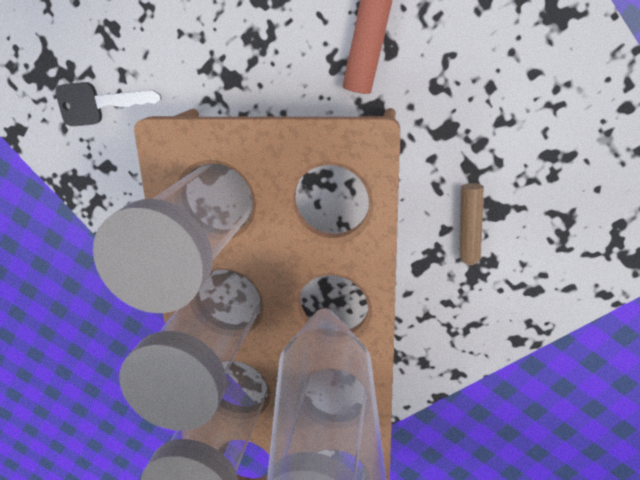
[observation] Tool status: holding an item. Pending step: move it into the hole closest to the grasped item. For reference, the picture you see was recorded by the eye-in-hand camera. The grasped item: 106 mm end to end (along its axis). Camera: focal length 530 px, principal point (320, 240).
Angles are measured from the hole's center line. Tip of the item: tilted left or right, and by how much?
Left by 10°
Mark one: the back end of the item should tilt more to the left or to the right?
left
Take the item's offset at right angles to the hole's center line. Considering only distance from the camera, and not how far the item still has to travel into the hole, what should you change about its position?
Move it farther from the camera
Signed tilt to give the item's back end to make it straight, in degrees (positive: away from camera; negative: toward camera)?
-3°
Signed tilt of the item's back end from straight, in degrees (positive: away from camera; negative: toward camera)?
+3°
